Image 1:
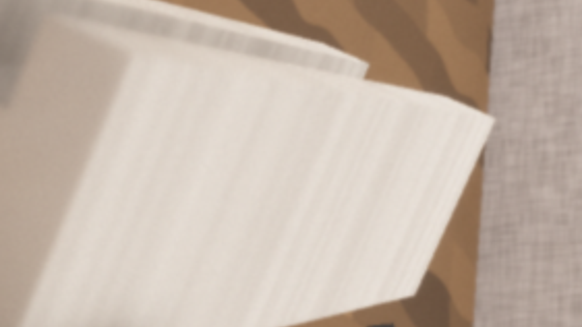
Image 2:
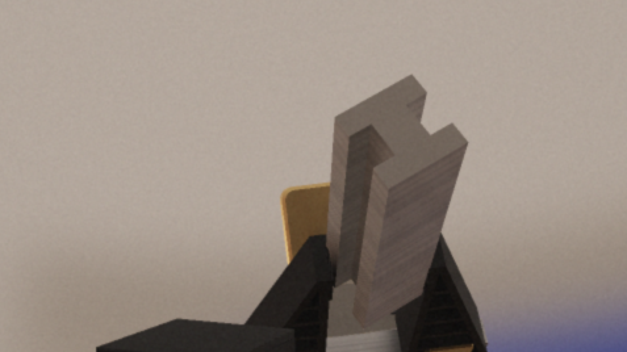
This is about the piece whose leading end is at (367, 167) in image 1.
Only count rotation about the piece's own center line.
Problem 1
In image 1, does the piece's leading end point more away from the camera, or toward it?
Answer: away

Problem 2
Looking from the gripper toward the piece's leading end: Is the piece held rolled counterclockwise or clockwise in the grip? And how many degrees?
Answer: clockwise, 25°
